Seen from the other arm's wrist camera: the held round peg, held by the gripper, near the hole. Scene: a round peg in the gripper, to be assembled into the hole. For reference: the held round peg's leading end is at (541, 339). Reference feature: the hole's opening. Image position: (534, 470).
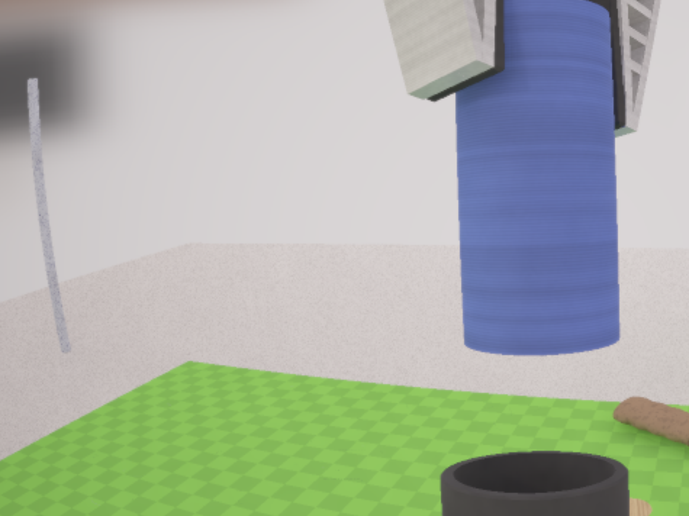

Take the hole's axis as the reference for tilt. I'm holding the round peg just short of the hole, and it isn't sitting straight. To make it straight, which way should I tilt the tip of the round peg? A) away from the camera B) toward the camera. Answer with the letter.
B

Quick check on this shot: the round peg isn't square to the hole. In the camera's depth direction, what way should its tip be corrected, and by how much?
Toward the camera, 8°

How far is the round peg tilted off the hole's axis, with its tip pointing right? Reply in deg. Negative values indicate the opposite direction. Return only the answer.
0

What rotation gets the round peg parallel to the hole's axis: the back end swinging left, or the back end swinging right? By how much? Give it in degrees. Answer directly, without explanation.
0 degrees

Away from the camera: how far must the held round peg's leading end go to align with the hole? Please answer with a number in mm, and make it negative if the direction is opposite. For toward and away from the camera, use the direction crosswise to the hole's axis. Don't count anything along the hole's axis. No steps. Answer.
-0.5

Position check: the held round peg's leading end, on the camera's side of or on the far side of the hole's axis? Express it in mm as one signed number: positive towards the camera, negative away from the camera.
-0.5

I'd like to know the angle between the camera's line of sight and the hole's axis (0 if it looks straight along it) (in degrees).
76 degrees

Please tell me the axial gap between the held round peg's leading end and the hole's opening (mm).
22.5 mm

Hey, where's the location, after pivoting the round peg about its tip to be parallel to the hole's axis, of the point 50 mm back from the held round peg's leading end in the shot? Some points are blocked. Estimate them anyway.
(534, 53)

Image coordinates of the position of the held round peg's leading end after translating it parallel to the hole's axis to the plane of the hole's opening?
(545, 469)

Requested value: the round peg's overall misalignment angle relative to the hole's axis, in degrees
8 degrees
